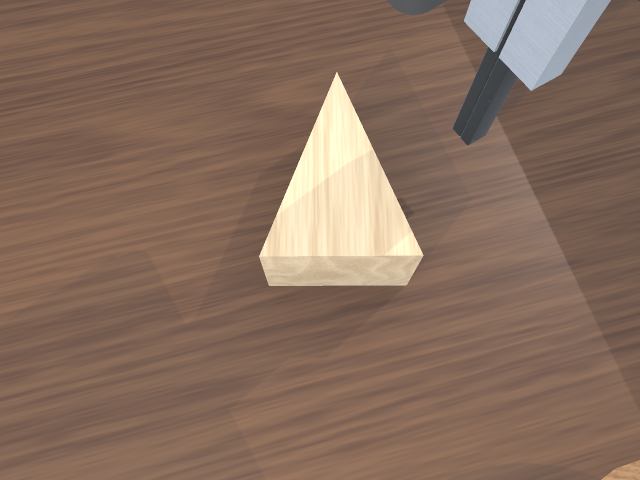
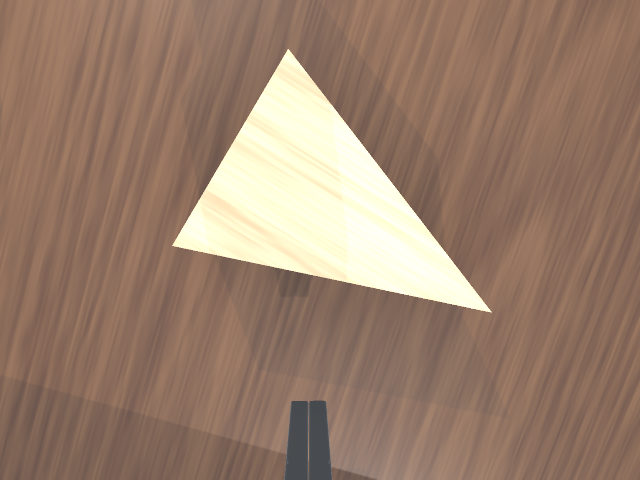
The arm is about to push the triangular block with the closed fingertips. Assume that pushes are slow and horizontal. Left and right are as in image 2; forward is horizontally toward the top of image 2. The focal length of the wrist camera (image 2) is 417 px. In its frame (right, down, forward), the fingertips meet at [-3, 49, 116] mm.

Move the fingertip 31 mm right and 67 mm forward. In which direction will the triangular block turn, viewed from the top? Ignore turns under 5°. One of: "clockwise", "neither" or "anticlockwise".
anticlockwise

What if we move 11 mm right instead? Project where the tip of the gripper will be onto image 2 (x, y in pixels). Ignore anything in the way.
[349, 415]

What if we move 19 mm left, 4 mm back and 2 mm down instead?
[242, 426]

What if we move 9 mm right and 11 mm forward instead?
[341, 377]
